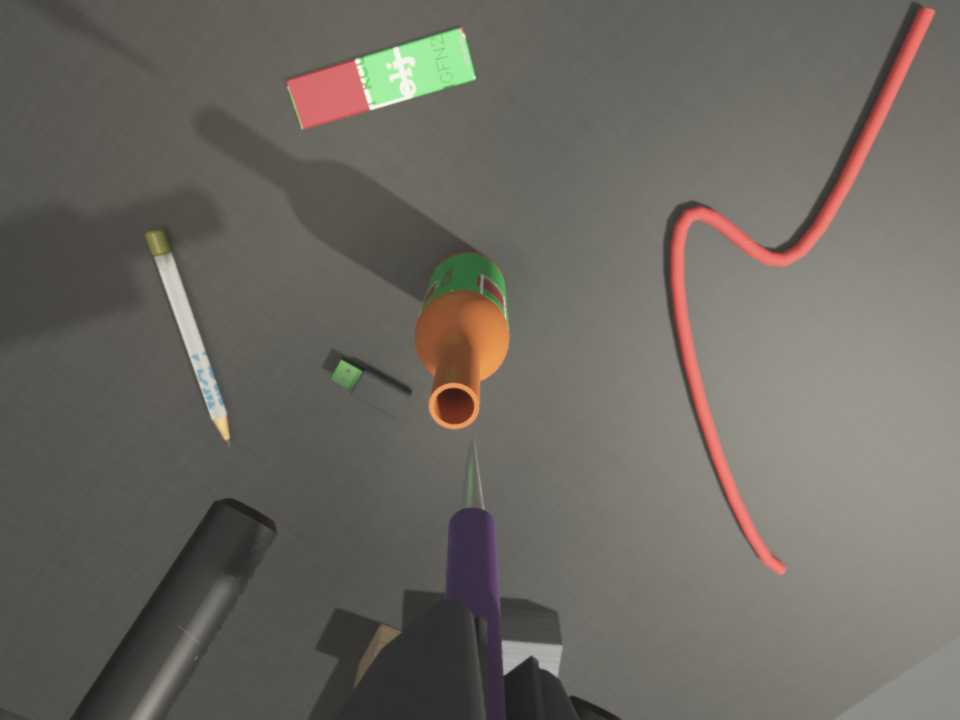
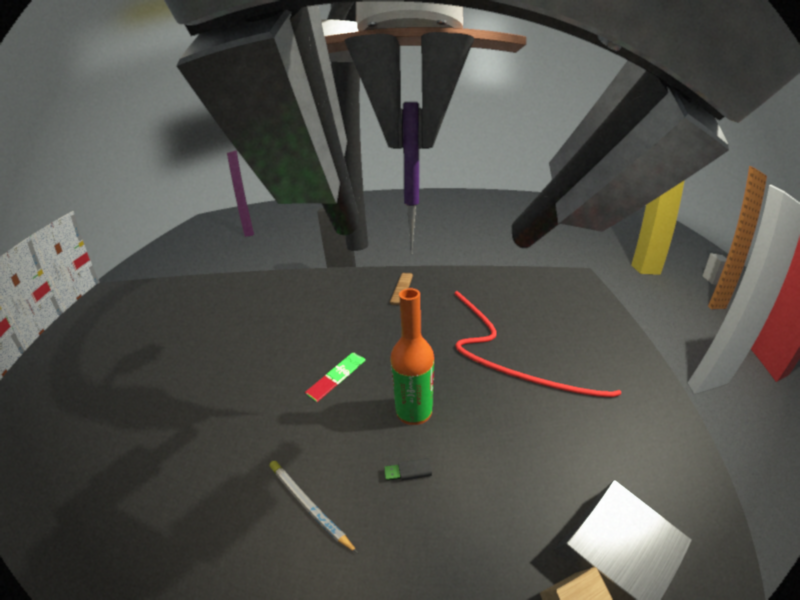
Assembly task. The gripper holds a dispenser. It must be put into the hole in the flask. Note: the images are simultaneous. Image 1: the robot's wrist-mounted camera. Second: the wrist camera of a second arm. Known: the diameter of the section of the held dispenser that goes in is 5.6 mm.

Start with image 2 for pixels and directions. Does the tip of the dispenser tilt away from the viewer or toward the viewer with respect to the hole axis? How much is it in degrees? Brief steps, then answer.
If it were straight, the dispenser would be seen about 66° from end-on
It's seen about 65° from end-on
Its tail end leans 66 - 65 = 1° toward the viewer, so its tip points away from the viewer
Answer: Away, 1°

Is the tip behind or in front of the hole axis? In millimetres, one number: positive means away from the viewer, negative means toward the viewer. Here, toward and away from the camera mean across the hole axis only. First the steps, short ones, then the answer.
Image 2: tip at [411, 254], hole at [409, 293]
Image 1: tip at [472, 439], hole at [454, 406]
Let g be the gap along the axis, d the offset away from image 2's camera, and s the offset to the right in image 2
s ≈ 2.4 mm
In image 2 it looks 26.2 mm out along the axis: 0.85 g + 0.53 d = 26.2
In image 1 it looks 7.7 mm out along the axis: 0.42 g - 0.76 d + 0.49 s = 7.7
Solving: g = 26.9 mm, d = 6.3 mm
Answer: 6.3

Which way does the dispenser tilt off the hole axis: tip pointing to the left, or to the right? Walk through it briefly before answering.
Tip at [411, 254]
50 mm back along its center line: [411, 179]
If it were straight, that would be at [408, 179]
The difference has a component of 3.3 px to the right
At about 1.67 px/mm, that's 3.3 / 1.67 = 2.0 mm
Its tail end leans asin(2.0 / 50) = 2° that way, so its tip points to the left
Answer: Left

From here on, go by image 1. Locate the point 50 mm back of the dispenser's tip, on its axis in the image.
[472, 578]

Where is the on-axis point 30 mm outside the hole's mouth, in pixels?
[448, 457]

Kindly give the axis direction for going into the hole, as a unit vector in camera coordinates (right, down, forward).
[0.01, -0.35, 0.94]

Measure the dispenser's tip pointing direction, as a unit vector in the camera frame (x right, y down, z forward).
[-0.01, -0.38, 0.92]

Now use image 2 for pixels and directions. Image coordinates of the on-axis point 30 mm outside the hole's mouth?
[407, 253]

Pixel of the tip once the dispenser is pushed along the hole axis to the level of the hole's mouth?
[412, 289]

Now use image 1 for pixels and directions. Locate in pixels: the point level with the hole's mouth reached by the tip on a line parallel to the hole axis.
[474, 395]

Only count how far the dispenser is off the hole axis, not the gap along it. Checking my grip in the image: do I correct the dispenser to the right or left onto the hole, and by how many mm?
Left, 5.5 mm
